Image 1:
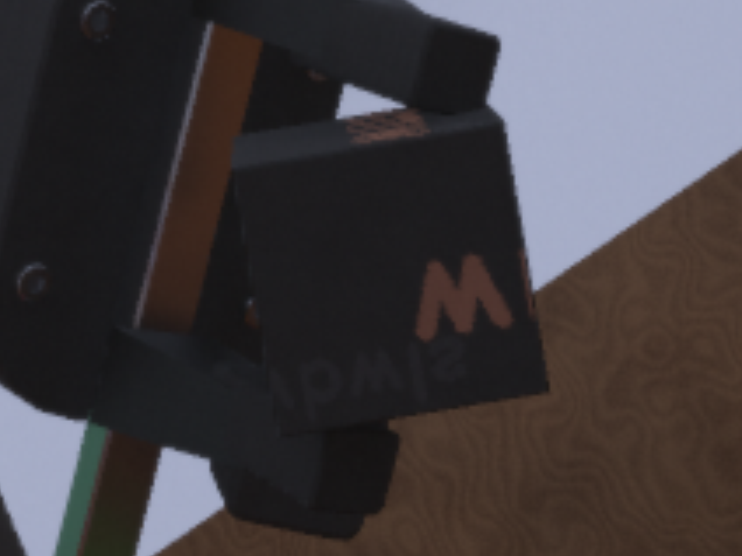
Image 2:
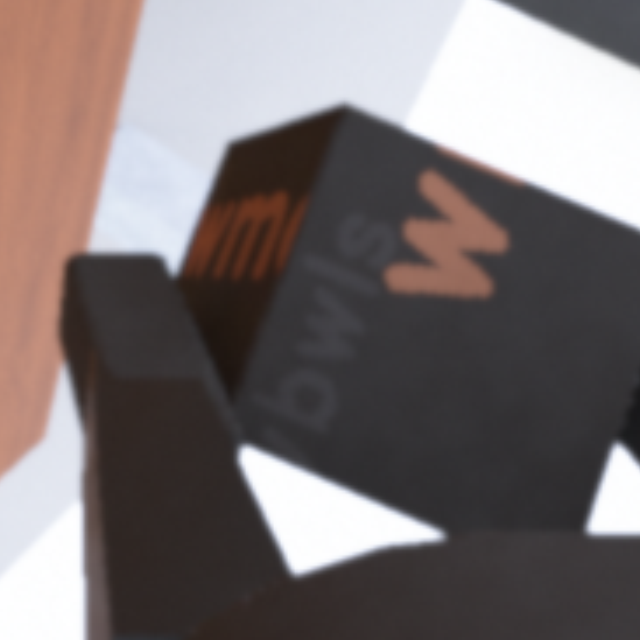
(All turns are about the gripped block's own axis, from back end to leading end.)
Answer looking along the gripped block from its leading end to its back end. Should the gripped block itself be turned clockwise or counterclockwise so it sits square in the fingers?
Clockwise
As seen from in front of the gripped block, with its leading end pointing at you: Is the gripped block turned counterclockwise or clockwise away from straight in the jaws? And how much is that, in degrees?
24° counterclockwise
